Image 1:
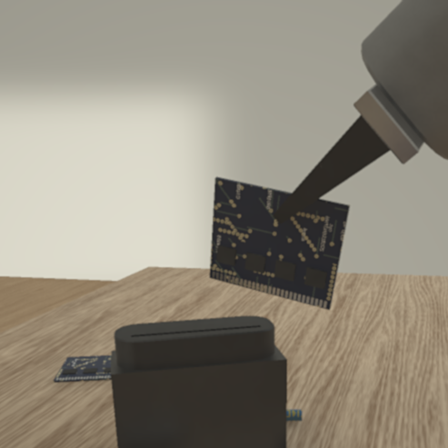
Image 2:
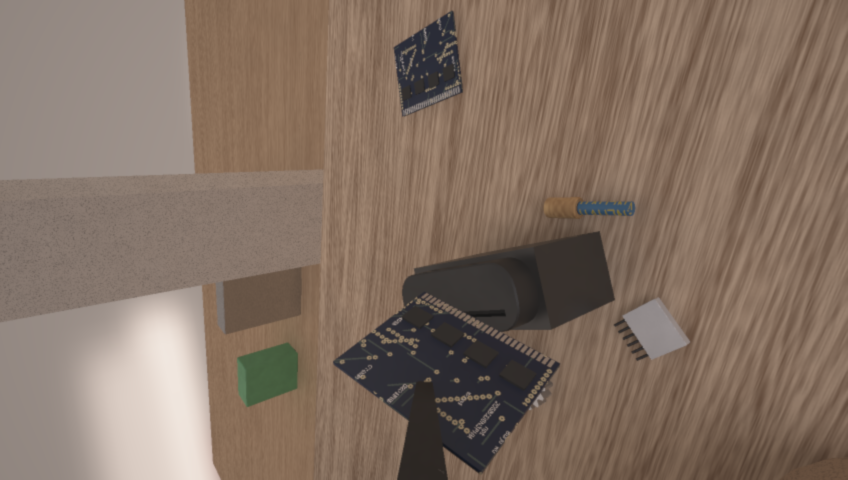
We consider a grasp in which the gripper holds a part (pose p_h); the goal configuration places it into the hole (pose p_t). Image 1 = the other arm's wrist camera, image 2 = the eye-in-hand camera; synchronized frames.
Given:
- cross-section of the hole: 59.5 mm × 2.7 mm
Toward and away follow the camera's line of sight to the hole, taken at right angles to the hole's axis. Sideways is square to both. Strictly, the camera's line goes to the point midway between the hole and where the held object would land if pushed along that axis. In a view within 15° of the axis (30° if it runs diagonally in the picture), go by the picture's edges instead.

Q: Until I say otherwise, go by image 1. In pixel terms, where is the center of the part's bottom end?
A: (268, 293)
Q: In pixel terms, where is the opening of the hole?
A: (197, 331)
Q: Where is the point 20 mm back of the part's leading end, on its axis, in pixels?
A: (273, 253)
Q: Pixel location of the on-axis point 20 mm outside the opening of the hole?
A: (195, 288)
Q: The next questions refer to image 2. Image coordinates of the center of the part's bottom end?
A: (485, 325)
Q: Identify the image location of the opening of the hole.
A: (454, 314)
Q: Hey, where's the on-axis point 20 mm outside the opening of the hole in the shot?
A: (420, 326)
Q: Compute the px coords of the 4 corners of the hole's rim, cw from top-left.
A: (413, 313), (504, 309), (506, 316), (415, 319)
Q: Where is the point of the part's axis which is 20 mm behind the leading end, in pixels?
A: (453, 356)
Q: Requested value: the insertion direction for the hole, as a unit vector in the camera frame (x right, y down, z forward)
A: [0.76, -0.13, 0.64]
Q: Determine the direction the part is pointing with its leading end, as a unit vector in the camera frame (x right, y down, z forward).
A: [0.63, -0.41, 0.66]
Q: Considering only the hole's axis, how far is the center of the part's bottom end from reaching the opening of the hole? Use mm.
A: 15.7 mm
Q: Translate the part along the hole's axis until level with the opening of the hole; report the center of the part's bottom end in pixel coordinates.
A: (512, 314)
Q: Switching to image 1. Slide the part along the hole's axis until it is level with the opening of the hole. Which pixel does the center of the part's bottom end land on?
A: (268, 326)
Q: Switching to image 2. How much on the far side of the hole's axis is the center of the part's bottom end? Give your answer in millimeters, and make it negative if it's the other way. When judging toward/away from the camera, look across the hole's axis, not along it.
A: -32.2
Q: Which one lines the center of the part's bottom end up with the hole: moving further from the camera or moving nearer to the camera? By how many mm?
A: further, 32.2 mm
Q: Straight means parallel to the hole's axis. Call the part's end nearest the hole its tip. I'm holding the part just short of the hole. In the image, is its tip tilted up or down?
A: Up
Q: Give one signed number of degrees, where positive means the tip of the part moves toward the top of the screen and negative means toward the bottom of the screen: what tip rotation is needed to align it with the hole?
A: -17
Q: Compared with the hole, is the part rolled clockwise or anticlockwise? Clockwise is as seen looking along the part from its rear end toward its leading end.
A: clockwise
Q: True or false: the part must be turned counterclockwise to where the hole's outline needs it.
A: True
